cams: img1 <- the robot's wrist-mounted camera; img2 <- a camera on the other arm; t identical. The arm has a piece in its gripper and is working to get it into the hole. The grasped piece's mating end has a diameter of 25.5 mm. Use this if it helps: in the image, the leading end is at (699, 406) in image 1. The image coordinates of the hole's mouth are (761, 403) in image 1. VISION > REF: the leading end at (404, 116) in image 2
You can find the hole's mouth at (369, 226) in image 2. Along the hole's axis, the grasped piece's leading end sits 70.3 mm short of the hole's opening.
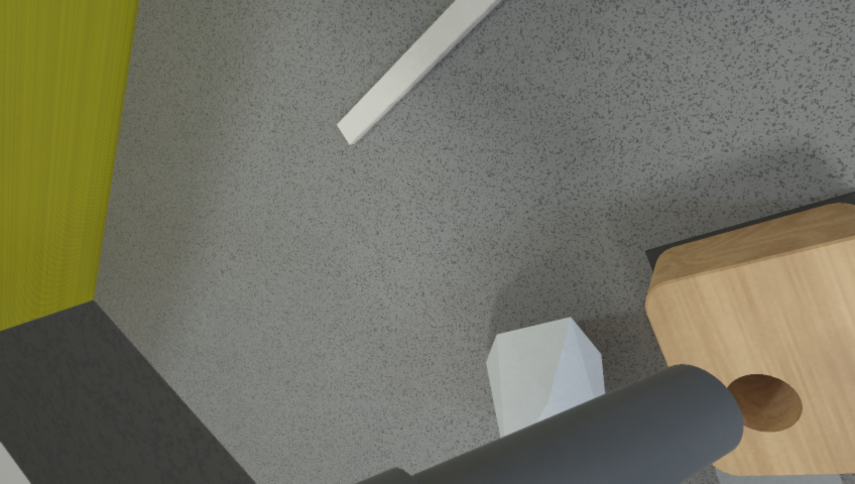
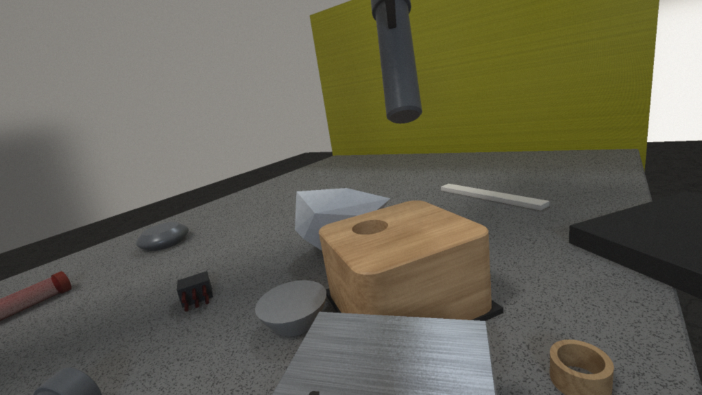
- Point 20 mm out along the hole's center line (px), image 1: (767, 432)
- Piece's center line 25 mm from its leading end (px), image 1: (642, 435)
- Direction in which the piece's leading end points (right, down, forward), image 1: [0.86, -0.13, 0.49]
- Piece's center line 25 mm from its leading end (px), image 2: (400, 85)
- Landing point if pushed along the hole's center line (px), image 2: (414, 208)
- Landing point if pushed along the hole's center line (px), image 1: (700, 312)

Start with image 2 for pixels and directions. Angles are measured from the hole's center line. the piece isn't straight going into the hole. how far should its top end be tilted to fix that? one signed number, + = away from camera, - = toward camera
-31°

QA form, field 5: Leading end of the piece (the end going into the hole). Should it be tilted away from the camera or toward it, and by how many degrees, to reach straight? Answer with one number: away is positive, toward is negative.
31°

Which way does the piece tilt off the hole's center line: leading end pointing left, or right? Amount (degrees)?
Left, 1°

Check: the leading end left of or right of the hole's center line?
Right

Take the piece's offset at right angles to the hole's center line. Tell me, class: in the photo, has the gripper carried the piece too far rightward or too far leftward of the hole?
It has carried it too far rightward.

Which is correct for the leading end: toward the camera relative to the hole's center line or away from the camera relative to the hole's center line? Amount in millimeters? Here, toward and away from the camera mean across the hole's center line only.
Away, 26.4 mm

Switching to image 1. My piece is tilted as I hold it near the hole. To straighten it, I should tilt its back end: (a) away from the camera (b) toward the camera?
a

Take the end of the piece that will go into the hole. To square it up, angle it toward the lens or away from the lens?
Toward the lens
